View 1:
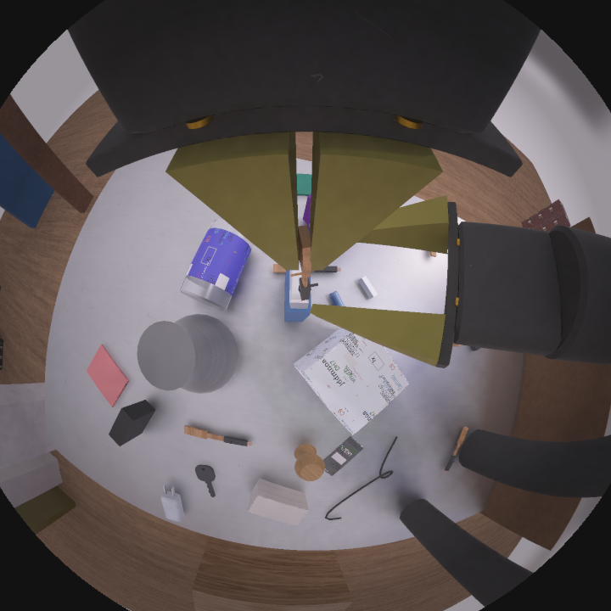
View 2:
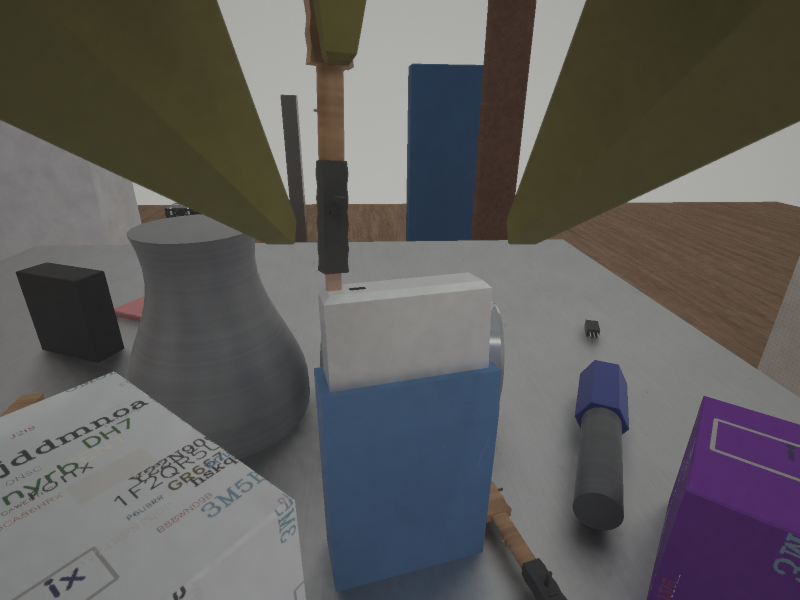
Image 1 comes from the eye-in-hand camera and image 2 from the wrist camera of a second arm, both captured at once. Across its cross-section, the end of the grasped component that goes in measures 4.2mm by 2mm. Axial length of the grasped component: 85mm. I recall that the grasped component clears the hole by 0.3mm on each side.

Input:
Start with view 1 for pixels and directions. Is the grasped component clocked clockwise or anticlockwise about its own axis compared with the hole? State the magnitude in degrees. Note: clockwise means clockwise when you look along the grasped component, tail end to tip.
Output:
Hard to tell from this view: somewhere between 6° anticlockwise and 48° anticlockwise. A closer look or another angle would help.
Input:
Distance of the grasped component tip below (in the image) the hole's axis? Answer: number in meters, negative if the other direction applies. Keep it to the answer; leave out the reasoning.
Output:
0.0071
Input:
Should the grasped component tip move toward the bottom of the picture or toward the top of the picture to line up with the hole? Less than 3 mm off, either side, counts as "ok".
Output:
Up
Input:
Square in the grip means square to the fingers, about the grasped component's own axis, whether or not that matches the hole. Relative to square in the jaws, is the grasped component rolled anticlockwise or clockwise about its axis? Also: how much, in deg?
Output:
Hard to tell from this view: probably between 0° and 41° anticlockwise. A closer look or another angle would help.
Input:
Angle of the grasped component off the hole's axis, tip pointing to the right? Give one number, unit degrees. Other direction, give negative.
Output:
1
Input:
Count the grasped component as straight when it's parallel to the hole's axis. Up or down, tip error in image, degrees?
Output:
Down 3°
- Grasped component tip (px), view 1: (304,297)
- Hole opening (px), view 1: (300,288)
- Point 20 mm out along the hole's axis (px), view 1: (300,280)
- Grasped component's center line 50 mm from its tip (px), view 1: (304,271)
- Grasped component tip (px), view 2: (333,290)
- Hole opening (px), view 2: (357,288)
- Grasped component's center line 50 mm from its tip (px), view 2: (330,89)
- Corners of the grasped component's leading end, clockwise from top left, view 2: (325,289), (339,288), (342,290), (327,291)
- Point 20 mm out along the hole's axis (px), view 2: (353,217)
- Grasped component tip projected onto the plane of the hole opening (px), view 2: (333,294)
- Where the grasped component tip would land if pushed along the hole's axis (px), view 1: (304,297)
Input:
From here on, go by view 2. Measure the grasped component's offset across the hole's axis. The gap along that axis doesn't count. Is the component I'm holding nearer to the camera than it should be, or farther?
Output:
It's nearer than it should be.
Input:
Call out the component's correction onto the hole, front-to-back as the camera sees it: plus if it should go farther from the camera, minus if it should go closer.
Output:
+4.3 mm
